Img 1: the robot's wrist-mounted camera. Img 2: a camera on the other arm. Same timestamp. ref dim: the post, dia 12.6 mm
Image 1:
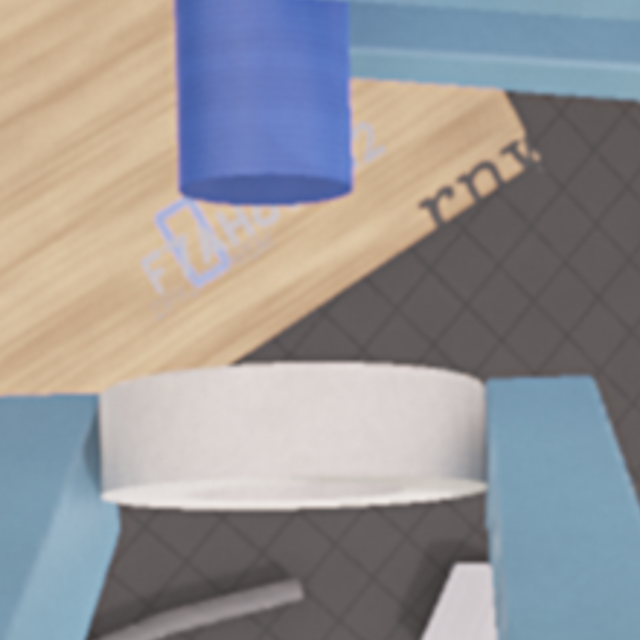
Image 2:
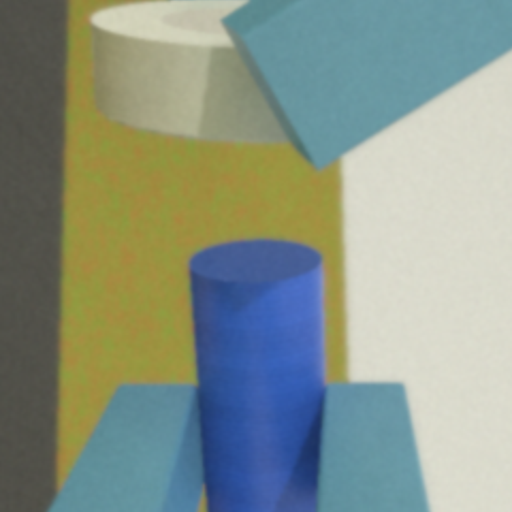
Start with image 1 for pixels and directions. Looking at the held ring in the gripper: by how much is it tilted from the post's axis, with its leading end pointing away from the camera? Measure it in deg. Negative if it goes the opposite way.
3.1

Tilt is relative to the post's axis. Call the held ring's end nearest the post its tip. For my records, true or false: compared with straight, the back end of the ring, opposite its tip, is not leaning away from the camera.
True

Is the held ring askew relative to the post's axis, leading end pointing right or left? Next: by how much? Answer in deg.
right, 0.2 deg

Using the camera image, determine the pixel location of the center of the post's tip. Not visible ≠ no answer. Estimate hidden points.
(266, 191)

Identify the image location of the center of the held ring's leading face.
(294, 391)

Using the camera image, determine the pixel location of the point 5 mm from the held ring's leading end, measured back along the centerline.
(296, 460)

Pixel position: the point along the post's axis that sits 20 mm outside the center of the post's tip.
(273, 467)

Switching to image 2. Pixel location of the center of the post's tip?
(255, 259)

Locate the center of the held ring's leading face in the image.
(252, 107)

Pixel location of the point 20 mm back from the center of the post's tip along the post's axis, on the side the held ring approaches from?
(244, 41)

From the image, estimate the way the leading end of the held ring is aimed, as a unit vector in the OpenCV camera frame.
[-0.04, 0.90, 0.44]

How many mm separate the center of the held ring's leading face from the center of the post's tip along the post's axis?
14.6 mm

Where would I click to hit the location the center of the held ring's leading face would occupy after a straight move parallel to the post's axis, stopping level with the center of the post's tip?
(259, 265)

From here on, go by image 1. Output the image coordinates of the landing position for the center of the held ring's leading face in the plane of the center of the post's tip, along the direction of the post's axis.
(289, 190)

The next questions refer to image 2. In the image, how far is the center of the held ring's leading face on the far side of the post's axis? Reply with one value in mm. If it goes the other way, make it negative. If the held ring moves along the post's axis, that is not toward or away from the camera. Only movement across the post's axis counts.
-1.6

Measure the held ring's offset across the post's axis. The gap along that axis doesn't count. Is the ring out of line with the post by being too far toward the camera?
Yes
